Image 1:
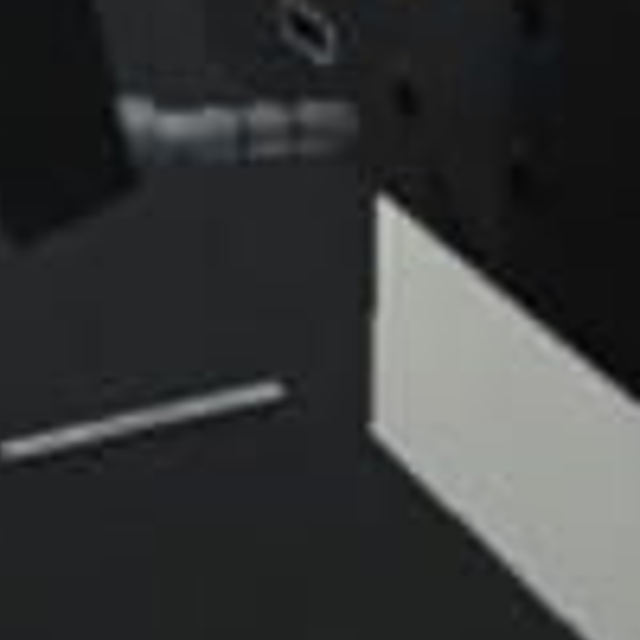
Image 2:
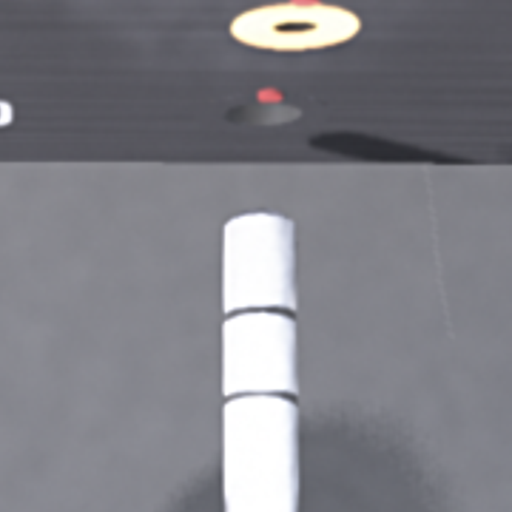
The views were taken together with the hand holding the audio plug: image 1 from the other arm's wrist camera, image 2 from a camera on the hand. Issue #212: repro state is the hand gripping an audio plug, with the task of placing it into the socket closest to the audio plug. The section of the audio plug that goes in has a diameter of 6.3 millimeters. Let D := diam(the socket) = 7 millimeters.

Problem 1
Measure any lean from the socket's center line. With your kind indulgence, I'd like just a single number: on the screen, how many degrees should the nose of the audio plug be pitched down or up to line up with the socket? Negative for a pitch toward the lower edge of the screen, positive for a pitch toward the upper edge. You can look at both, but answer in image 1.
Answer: +7°

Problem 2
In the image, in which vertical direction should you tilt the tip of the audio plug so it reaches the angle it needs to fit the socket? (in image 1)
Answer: Up

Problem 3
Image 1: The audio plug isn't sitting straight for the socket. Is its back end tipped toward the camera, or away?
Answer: Toward

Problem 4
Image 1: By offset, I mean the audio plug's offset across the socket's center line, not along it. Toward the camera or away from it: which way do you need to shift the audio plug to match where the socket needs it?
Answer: Toward

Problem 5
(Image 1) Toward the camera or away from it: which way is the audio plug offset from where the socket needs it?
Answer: Away

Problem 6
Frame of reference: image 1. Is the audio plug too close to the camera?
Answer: No.

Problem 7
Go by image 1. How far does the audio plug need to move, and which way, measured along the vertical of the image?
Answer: 1 mm toward the top

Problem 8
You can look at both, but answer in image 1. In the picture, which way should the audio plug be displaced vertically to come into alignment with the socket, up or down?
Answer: Up

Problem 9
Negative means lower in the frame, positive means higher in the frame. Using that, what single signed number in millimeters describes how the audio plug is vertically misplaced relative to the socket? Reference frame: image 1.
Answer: -1 mm
